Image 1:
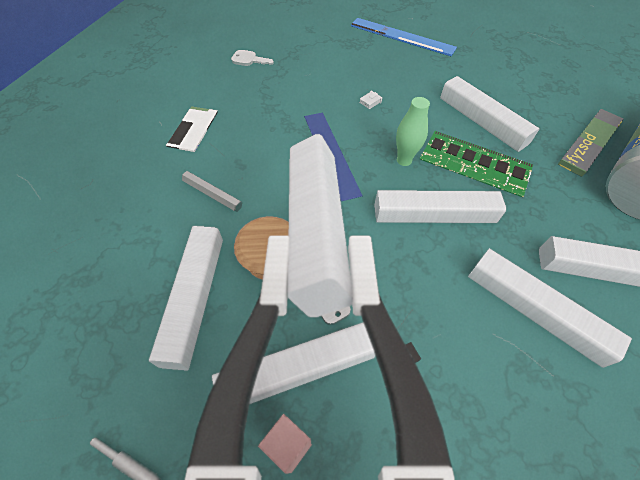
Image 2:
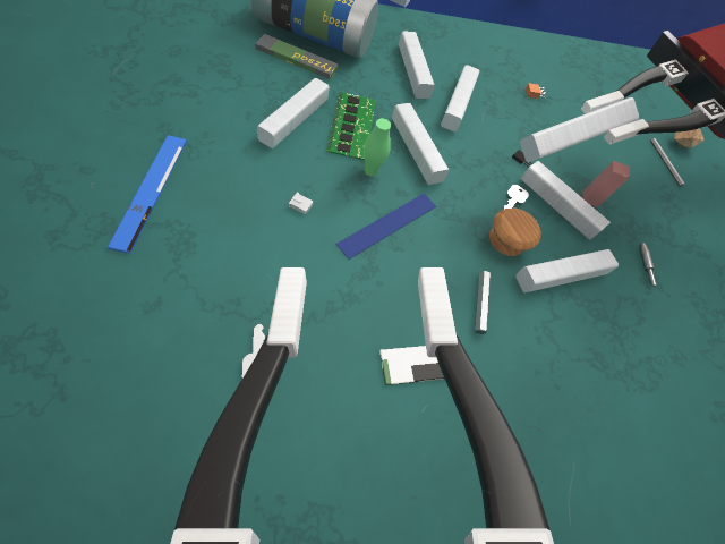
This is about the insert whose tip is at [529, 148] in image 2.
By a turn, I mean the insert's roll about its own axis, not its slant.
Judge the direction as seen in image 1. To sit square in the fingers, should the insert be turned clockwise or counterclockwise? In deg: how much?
clockwise, 28°
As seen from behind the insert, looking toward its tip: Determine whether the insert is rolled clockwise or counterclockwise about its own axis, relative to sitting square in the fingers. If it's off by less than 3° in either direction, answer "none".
counterclockwise
